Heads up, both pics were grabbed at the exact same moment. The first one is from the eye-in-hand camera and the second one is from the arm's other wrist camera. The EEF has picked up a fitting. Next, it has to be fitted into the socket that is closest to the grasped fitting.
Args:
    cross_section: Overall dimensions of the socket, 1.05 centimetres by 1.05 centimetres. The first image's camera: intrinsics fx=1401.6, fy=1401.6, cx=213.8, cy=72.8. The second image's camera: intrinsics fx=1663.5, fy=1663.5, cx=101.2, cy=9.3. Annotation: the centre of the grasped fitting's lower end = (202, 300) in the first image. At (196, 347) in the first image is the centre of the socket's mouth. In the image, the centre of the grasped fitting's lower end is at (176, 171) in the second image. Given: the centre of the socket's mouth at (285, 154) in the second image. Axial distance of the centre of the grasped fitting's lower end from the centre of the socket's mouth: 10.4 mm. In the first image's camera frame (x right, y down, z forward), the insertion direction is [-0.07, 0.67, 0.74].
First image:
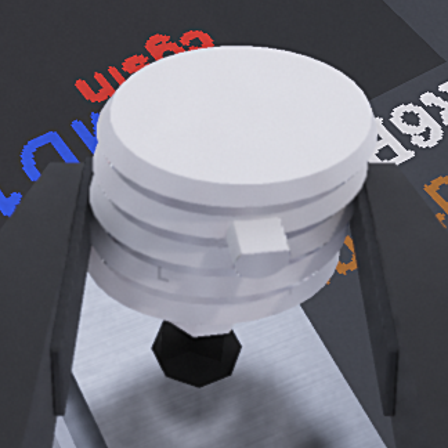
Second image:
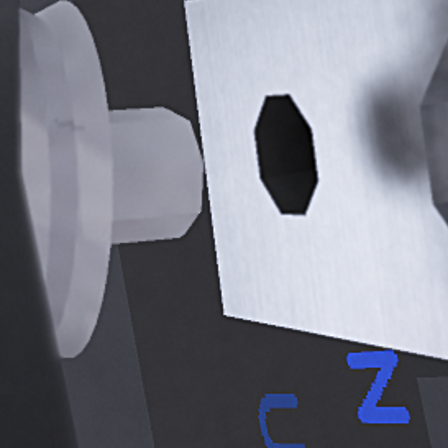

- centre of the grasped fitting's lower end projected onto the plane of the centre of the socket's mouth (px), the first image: (196, 347)
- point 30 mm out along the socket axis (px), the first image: (213, 200)
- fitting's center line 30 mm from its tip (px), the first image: (238, 131)
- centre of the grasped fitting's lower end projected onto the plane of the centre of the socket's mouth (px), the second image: (285, 154)
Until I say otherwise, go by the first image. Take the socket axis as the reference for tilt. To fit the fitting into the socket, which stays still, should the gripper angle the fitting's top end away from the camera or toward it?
Angle the top end 2 degrees toward the camera.
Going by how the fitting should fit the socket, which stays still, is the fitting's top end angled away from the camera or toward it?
The top end is angled 2 degrees away from the camera.
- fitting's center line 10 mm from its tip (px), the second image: (66, 180)
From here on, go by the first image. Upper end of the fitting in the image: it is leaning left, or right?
right
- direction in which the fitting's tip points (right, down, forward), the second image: [0.92, -0.03, 0.39]
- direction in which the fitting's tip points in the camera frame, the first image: [-0.13, 0.69, 0.71]
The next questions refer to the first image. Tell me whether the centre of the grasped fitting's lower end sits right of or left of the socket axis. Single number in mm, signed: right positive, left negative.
0.0
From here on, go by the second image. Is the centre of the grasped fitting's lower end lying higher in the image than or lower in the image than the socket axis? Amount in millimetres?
0.0 mm
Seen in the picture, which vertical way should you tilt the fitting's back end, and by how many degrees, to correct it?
Down, 4°
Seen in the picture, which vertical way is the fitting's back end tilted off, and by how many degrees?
Up, 4°
